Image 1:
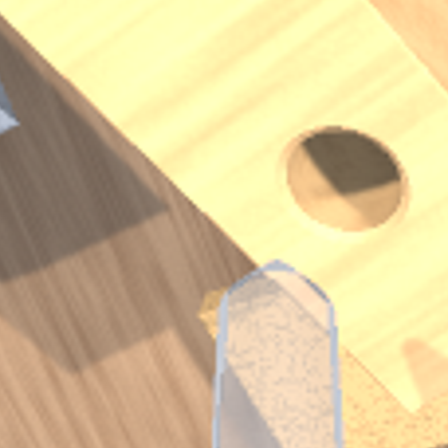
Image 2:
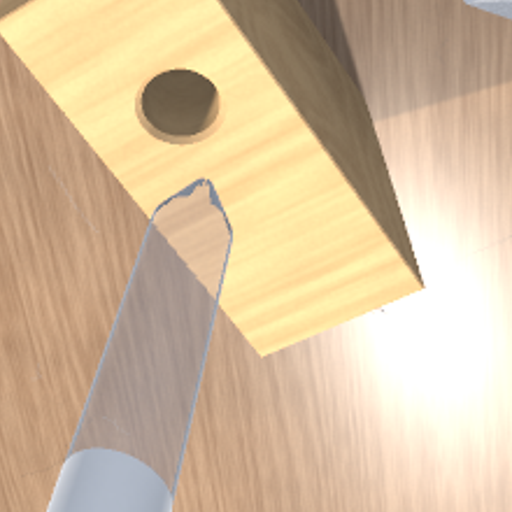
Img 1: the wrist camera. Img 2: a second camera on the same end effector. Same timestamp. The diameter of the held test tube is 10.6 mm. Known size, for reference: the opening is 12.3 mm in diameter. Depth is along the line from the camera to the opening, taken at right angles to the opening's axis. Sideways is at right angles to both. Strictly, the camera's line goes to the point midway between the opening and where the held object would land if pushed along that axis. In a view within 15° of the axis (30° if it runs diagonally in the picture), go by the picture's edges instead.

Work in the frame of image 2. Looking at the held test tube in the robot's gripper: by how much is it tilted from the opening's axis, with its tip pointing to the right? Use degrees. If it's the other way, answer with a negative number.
10.5
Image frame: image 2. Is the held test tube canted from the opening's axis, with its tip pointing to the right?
Yes
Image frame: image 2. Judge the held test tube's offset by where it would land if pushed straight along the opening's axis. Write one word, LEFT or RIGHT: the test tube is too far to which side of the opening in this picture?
RIGHT
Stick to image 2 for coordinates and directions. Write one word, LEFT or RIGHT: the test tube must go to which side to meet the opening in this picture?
LEFT
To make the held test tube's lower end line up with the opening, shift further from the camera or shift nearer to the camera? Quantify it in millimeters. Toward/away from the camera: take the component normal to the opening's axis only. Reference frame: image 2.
0.4 mm nearer
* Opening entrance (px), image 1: (343, 186)
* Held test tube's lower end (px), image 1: (277, 271)
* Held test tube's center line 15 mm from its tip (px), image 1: (278, 348)
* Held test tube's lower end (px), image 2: (204, 186)
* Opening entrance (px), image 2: (180, 106)
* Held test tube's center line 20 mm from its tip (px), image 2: (174, 287)
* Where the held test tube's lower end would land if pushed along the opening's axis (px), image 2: (202, 108)
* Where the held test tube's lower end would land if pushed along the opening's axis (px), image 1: (311, 183)
